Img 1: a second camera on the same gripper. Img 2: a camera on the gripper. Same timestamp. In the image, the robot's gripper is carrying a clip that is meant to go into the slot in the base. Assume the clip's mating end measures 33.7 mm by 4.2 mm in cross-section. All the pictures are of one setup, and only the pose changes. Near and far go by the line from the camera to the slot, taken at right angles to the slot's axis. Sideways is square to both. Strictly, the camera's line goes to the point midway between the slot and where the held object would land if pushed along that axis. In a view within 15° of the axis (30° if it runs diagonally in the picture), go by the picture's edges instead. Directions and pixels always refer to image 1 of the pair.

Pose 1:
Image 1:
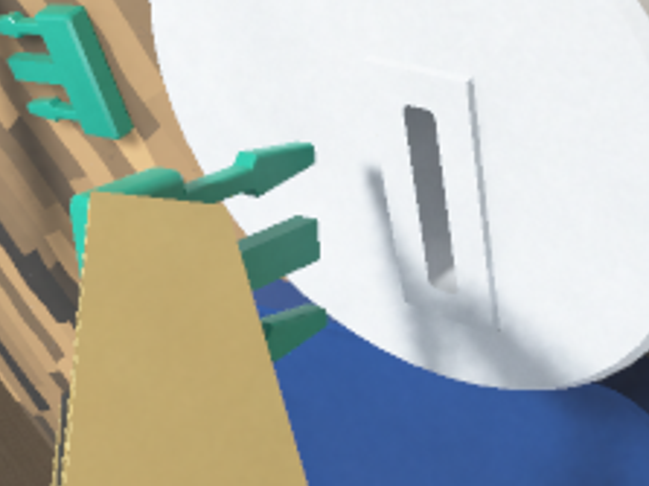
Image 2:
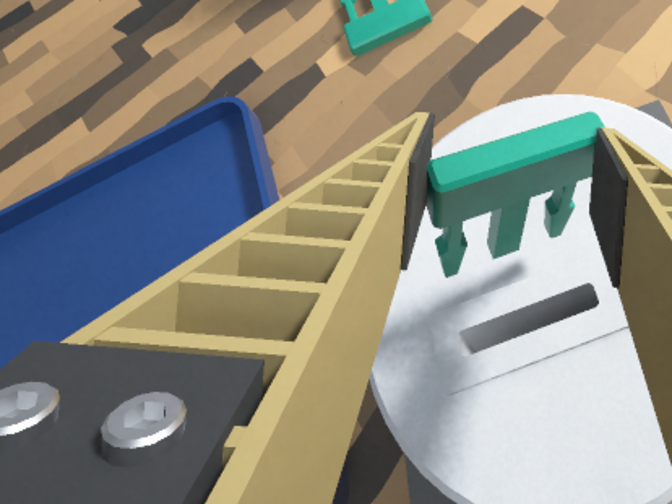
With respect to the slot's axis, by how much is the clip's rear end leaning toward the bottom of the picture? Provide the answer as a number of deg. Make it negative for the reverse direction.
-11.7

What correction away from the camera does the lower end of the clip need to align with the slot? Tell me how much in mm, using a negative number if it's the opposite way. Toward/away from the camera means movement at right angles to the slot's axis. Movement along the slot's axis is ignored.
-8.5

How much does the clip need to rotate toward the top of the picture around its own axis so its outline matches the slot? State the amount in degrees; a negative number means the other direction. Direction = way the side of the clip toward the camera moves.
-7.0

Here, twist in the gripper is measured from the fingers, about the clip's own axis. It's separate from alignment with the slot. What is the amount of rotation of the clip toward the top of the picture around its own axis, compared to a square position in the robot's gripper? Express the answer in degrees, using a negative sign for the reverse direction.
+25.2

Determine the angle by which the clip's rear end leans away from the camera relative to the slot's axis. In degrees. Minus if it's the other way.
-12.5

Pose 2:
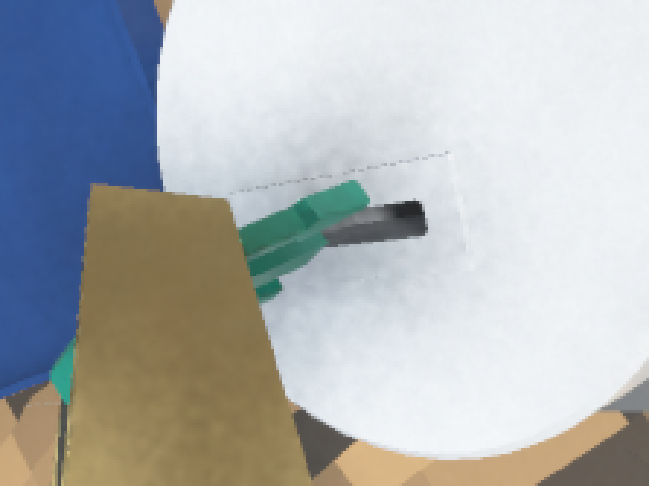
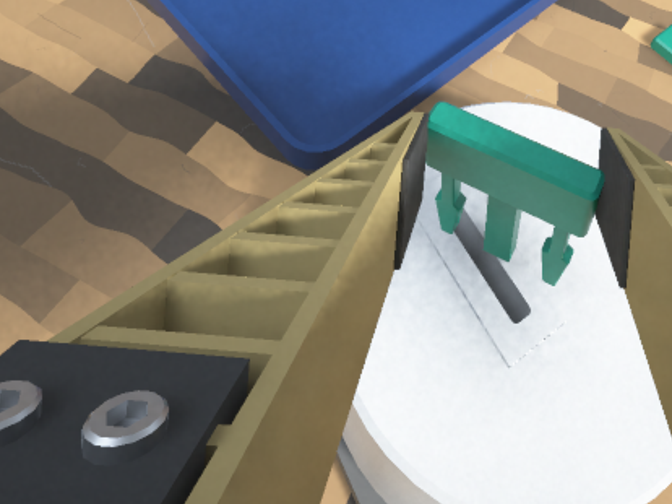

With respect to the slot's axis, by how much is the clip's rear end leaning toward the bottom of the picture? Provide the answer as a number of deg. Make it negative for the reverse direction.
+4.3

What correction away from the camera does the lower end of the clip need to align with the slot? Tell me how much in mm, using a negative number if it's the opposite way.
+4.0

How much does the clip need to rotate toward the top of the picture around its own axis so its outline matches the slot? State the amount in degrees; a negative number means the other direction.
-28.0

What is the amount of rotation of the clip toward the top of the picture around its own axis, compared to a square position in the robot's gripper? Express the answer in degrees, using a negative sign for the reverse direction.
-22.1

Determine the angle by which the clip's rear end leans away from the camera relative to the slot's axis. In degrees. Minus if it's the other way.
+6.5

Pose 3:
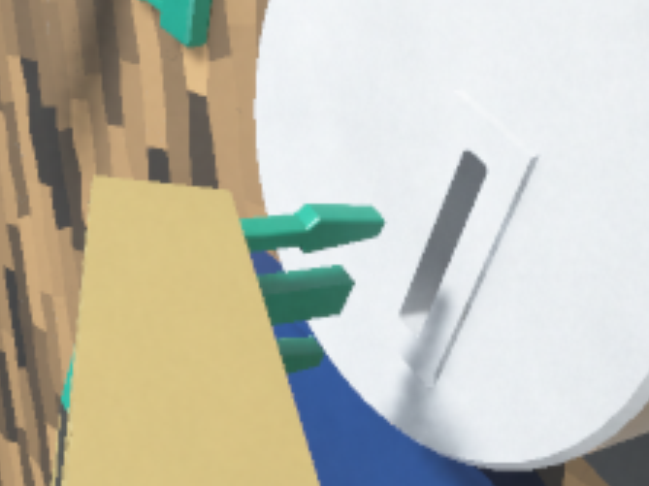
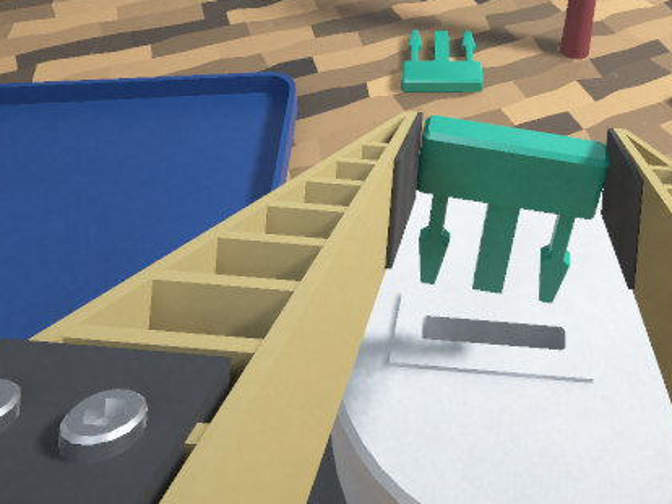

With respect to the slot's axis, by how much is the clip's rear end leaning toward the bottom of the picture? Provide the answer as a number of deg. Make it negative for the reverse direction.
-4.8

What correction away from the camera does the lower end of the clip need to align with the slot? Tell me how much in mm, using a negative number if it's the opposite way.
-1.0

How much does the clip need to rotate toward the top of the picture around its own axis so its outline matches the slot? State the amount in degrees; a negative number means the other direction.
+1.5

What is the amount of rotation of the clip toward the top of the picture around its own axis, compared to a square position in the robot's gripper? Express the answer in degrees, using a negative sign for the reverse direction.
-1.4

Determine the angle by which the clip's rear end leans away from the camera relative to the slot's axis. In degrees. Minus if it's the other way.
-1.5

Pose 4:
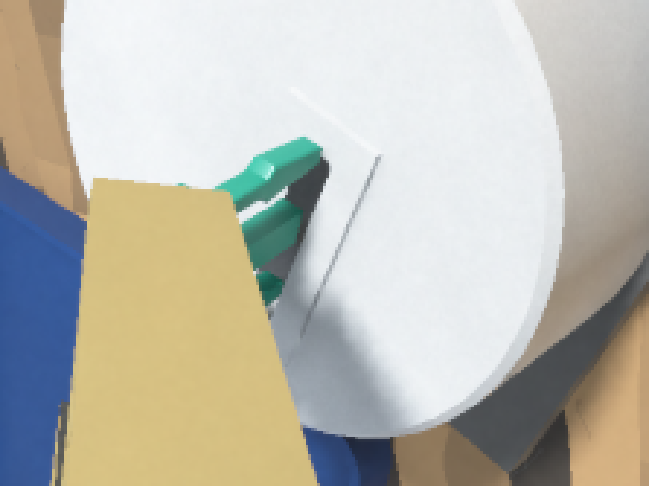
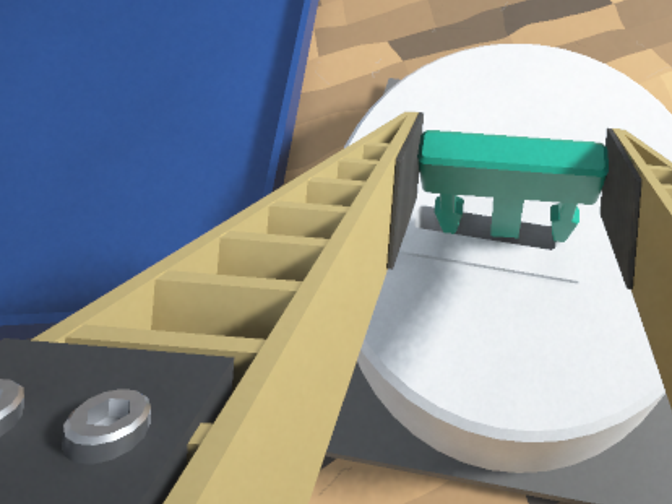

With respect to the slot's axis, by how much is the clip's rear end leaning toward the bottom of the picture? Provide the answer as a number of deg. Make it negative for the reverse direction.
+4.0

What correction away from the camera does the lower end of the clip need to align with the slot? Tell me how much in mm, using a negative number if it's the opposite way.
+4.1

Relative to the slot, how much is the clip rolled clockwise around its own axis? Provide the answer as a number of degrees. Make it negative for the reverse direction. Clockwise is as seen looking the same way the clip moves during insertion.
-4.9

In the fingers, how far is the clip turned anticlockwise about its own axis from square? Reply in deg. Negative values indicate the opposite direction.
+0.1

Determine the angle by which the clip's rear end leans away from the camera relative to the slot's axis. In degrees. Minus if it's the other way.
-2.2
